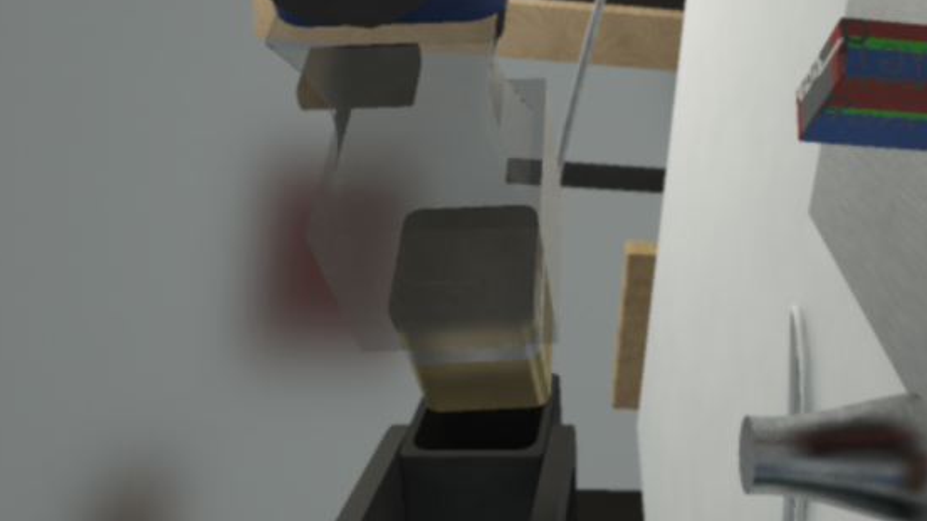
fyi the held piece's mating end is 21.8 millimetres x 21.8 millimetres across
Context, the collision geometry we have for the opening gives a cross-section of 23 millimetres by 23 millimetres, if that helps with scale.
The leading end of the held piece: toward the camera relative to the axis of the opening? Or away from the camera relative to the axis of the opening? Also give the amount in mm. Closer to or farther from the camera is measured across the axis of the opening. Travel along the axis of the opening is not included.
6.0 mm toward
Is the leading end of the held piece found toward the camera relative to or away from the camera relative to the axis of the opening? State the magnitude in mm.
6.0 mm toward
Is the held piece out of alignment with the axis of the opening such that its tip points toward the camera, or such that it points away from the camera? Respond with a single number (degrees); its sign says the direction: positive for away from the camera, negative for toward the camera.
27
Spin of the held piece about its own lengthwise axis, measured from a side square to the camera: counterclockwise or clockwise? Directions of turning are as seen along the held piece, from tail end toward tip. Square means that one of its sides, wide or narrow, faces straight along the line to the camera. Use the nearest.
Clockwise
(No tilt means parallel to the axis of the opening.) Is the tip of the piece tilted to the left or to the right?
The tip is tilted to the right.
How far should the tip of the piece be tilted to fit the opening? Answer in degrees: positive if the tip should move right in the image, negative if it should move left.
-6°
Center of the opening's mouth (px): (484, 411)
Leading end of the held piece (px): (492, 356)
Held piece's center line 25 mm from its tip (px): (470, 276)
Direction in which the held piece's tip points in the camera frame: [0.00, 0.67, 0.74]
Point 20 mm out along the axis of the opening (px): (476, 321)
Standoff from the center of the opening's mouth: 15.8 mm
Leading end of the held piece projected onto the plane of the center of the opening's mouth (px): (498, 428)
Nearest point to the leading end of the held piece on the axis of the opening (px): (477, 340)
